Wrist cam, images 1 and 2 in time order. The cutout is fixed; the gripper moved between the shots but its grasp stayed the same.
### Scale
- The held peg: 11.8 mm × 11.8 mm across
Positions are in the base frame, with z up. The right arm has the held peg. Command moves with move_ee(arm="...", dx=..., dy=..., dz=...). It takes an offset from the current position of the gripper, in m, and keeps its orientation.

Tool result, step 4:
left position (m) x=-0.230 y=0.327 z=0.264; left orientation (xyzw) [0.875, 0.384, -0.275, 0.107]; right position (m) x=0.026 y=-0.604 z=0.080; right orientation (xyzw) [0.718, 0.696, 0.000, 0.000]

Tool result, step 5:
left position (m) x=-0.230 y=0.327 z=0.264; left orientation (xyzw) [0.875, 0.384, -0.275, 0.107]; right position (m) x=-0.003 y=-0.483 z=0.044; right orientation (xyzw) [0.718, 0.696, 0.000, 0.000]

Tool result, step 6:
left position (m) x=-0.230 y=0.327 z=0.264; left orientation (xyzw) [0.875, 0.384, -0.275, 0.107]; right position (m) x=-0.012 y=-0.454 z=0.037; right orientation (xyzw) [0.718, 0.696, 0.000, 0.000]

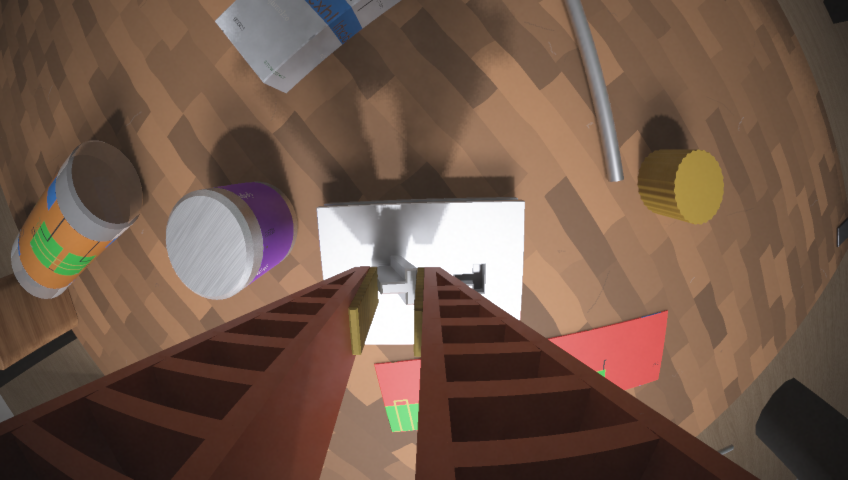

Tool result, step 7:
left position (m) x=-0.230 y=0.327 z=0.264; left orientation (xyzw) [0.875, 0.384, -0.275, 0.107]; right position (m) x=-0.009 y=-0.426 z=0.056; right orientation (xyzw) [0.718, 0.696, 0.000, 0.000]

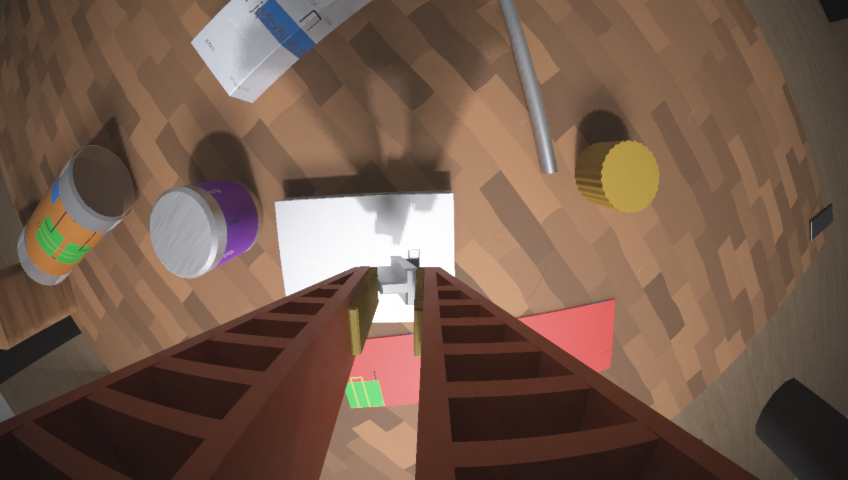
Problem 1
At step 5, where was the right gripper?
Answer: x=-0.003 y=-0.483 z=0.044
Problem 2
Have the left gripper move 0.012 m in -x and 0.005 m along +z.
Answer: move_ee(arm="left", dx=-0.012, dy=0.000, dz=0.005)
